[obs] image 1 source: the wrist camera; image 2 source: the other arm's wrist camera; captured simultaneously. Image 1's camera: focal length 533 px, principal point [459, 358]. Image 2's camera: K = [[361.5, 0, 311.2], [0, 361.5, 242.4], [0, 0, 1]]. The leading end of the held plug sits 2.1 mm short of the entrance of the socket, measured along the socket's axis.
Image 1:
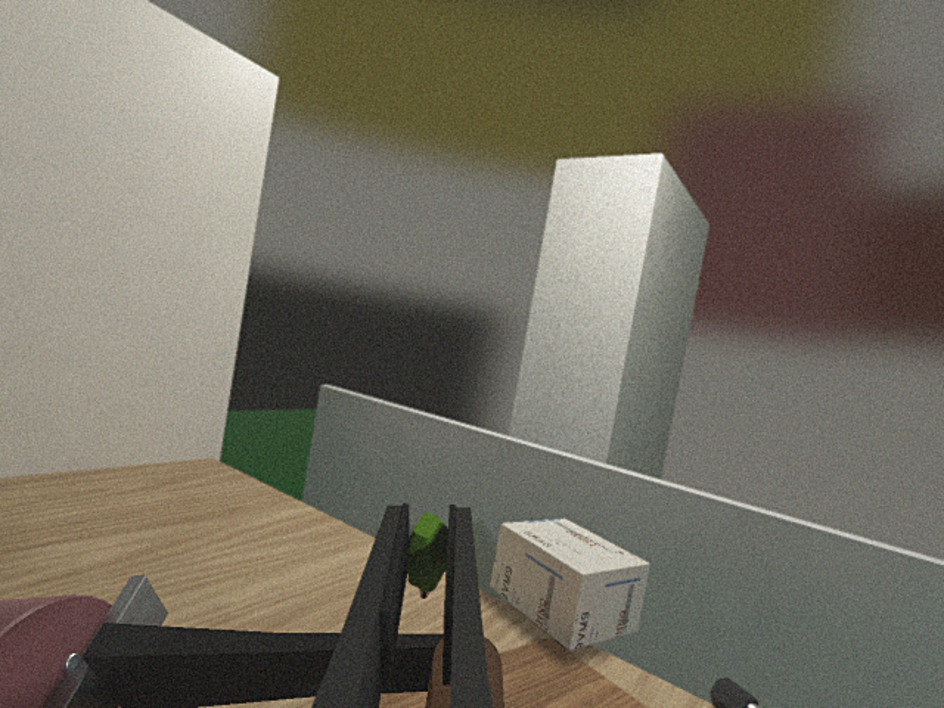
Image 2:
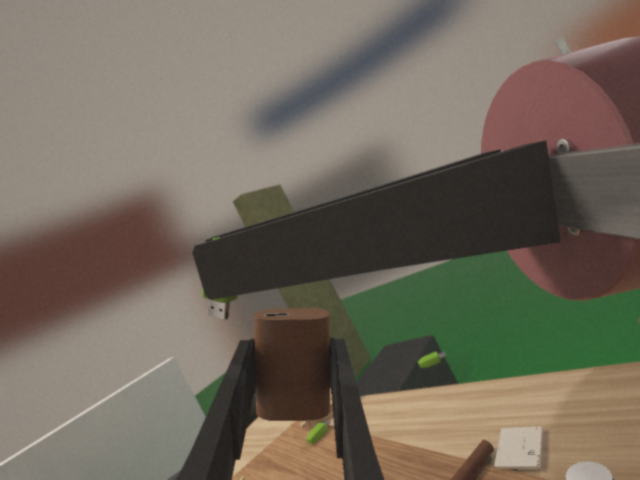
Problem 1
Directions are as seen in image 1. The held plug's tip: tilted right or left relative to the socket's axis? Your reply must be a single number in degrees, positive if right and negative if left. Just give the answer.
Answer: +5
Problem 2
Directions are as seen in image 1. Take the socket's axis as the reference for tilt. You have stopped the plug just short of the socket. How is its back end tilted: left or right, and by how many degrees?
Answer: Left, 5°
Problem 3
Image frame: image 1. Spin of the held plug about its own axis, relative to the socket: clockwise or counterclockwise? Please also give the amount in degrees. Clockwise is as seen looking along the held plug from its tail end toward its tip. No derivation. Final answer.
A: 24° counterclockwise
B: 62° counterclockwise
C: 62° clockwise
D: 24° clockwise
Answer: D
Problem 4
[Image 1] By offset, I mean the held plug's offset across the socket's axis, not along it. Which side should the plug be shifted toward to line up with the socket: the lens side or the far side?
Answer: the lens side
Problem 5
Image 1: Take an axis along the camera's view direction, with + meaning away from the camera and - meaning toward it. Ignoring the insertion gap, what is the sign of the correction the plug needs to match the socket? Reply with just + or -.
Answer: -
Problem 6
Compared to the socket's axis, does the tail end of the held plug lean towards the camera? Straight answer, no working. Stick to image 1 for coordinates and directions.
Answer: yes
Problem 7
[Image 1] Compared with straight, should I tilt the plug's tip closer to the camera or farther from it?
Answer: Closer to the camera.
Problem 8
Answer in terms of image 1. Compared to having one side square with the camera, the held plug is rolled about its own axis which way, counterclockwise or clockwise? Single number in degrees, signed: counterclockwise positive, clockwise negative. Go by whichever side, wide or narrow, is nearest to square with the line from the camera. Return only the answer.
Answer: -29
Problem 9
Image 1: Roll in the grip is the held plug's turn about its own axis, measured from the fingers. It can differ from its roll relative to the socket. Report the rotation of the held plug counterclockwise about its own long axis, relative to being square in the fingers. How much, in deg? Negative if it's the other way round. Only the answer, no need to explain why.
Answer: -24
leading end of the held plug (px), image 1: [428, 586]
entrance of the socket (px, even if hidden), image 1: [461, 663]
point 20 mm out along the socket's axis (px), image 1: [471, 613]
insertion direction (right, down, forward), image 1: [-0.12, 0.86, 0.49]
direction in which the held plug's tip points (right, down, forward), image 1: [-0.02, 0.80, 0.60]
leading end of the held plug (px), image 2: [218, 316]
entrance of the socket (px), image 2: [276, 314]
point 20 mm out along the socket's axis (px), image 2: [275, 262]
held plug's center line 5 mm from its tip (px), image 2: [219, 303]
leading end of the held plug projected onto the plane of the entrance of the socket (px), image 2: [218, 322]
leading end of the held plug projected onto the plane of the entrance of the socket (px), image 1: [428, 590]
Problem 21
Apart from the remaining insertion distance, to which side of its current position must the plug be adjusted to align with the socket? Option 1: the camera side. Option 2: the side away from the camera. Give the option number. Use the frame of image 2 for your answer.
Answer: 2
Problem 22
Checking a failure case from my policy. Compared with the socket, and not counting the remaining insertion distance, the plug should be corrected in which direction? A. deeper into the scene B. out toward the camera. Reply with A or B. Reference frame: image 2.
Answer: A
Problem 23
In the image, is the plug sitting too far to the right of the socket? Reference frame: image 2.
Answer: No
